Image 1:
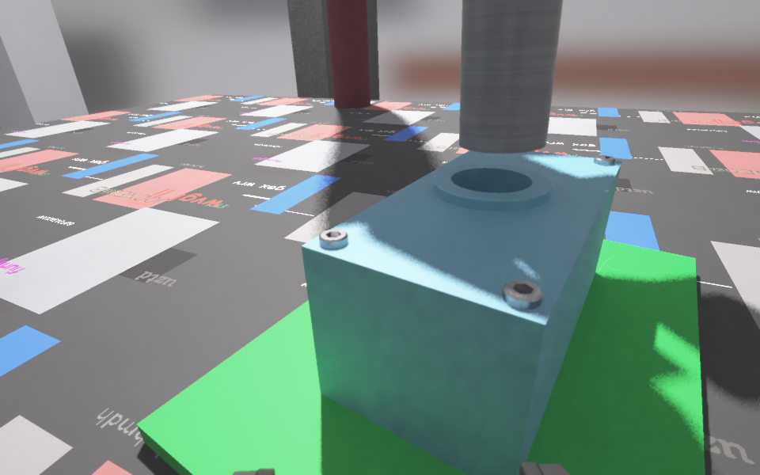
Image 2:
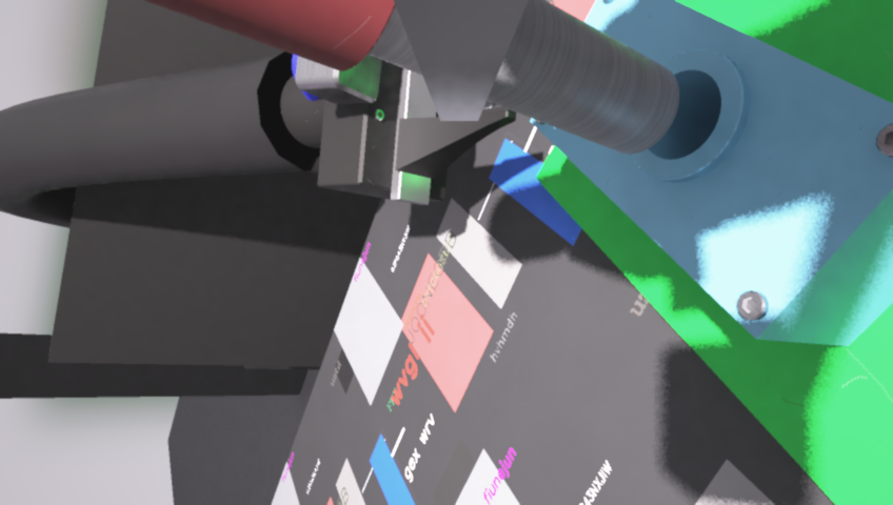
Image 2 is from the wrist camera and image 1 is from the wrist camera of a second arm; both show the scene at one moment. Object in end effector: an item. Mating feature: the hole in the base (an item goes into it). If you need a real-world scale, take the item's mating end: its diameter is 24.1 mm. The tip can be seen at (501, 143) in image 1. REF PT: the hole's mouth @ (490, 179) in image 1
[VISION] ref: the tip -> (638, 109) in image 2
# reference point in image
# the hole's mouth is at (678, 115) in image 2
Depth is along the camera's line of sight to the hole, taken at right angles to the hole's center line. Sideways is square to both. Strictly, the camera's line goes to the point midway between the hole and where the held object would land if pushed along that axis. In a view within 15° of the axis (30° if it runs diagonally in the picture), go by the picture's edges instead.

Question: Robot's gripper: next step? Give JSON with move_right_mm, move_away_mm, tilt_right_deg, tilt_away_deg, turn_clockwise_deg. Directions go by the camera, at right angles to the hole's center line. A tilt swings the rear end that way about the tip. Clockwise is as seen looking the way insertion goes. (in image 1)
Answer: {"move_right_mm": -2.1, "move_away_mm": 3.2, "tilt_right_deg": 2, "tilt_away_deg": 0, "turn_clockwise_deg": 0}
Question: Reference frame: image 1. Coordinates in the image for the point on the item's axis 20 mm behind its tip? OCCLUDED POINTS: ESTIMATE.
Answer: (506, 68)
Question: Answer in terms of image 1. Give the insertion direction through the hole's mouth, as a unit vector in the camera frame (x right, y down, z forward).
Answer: [0.03, 0.90, 0.44]
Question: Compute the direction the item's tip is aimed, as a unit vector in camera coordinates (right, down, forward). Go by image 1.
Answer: [0.06, 0.90, 0.43]
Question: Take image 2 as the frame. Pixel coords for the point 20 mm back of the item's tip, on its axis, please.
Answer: (587, 85)
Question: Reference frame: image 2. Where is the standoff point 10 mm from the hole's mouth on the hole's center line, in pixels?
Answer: (655, 105)
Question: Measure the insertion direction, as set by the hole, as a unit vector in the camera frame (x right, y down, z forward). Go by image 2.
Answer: [0.82, 0.13, 0.56]
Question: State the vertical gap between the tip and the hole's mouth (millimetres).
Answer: 12 mm
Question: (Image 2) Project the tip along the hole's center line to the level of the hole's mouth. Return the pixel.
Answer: (666, 120)
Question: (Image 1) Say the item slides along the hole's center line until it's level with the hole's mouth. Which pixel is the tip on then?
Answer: (497, 183)
